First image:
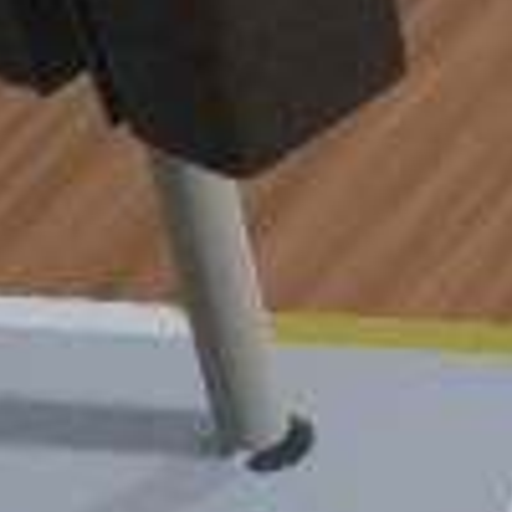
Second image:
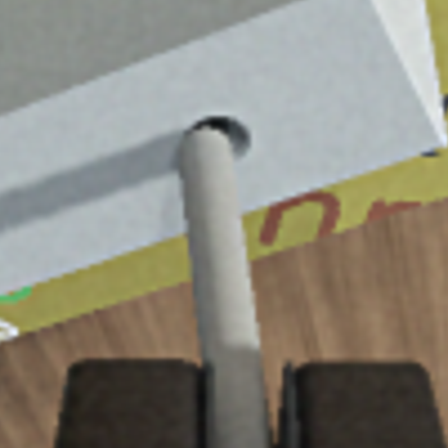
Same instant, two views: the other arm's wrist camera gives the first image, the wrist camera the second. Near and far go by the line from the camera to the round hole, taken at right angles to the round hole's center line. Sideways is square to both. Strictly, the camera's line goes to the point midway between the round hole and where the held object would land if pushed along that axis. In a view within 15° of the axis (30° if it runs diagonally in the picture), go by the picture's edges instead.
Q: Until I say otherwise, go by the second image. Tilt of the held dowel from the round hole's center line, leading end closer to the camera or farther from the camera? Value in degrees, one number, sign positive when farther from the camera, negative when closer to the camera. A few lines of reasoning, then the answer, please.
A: Leading end at (203, 144)
30 mm back along its center line: (239, 420)
If it were straight, that would be at (207, 428)
The difference has a component of 5.9 px closer to the camera
At about 7.62 px/mm, that's 5.9 / 7.62 = 0.8 mm
Its tail end leans asin(0.8 / 30) = 2° that way, so its leading end points farther from the camera
So: +2
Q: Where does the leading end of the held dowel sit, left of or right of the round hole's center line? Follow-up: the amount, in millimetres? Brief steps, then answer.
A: Leading end at (203, 144), round hole at (217, 141)
Gap along the axis ≈ 0.3 mm
Pushed straight in, it lands at (203, 141)
Its miss has a component of 14.2 px left
Scale that way ≈ 11.39 px/mm
Offset = 14.2 / 11.39 = 1.2 mm
So: 1.2 mm left
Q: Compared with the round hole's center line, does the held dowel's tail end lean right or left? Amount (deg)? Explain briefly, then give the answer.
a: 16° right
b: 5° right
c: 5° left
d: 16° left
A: Leading end at (203, 144)
30 mm back along its center line: (239, 420)
If it were straight, that would be at (207, 428)
The difference has a component of 31.8 px right
At about 13.49 px/mm, that's 31.8 / 13.49 = 2.4 mm
Its tail end leans asin(2.4 / 30) = 5° that way, so its leading end points left
So: b
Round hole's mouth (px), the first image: (269, 442)
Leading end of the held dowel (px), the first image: (253, 433)
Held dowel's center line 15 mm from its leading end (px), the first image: (212, 256)
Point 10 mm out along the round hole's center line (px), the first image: (230, 325)
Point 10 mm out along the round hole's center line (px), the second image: (219, 225)
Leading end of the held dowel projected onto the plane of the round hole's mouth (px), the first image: (254, 436)
